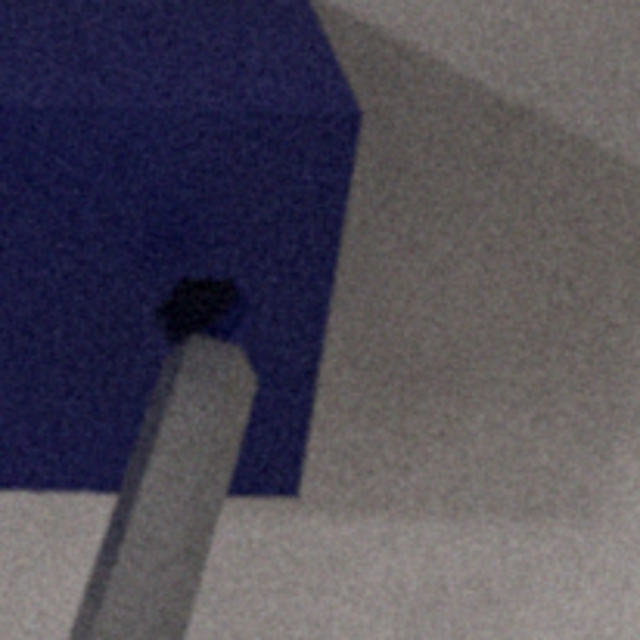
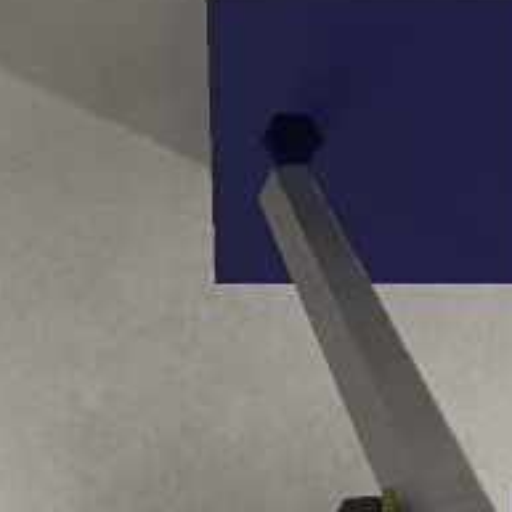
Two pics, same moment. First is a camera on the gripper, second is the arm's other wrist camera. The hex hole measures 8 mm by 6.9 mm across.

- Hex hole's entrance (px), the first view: x=204, y=316
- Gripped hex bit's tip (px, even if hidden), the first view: x=212, y=366
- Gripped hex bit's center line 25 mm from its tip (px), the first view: x=135, y=611
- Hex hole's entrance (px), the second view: x=291, y=141
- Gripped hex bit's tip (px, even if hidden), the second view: x=288, y=191
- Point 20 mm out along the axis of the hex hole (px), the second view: x=265, y=232
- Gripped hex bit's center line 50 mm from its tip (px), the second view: x=411, y=446
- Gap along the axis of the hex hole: 9.0 mm
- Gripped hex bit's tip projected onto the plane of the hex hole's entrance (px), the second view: x=298, y=153
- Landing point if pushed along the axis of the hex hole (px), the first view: x=196, y=300

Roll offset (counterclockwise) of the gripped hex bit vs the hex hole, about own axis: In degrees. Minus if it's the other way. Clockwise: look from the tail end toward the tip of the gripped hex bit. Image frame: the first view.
0

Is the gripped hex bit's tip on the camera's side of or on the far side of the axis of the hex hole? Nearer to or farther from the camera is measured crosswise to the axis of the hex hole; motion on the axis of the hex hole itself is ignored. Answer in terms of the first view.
Camera's side

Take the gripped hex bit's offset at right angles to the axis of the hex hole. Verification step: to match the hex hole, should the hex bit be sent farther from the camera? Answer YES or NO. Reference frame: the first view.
YES

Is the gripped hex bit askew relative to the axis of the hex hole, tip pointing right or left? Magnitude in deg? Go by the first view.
Right, 21°

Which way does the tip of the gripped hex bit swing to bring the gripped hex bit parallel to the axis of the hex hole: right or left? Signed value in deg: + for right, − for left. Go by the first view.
-21

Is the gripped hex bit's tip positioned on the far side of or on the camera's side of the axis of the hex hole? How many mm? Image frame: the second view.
Far side, 1.3 mm

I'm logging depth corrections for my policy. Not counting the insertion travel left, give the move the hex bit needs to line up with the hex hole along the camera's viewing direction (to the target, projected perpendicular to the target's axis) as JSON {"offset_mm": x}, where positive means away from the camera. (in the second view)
{"offset_mm": -1.3}
